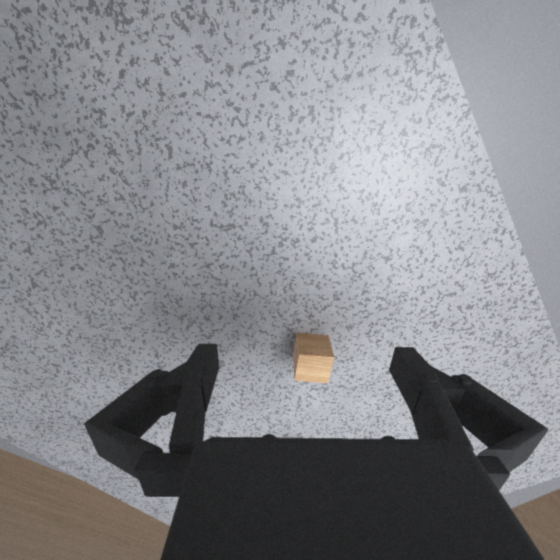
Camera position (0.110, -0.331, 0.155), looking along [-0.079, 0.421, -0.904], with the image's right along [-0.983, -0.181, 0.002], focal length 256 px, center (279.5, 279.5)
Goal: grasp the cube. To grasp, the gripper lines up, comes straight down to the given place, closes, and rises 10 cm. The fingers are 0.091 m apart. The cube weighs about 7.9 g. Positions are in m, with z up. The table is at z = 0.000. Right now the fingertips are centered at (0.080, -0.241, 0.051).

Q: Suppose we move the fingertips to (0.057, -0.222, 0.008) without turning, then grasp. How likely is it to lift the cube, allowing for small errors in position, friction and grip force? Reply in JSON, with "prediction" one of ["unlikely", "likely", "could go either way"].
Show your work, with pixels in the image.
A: Open fingertips: (261, 339) and (388, 341)
Their height above the table: 0.008 m
Way in: clear.
The fingers overlap it by 0.015 m from their tips.
Width at the pads: 0.024 m
Once gripped, the pads press on it about 5° from head-on.
Weight: about 7.9 g
Center of mass: (312, 357), 0.010 m horizontally from the middle of where it's gripped
The pads can hold that.
Answer: {"prediction": "likely"}
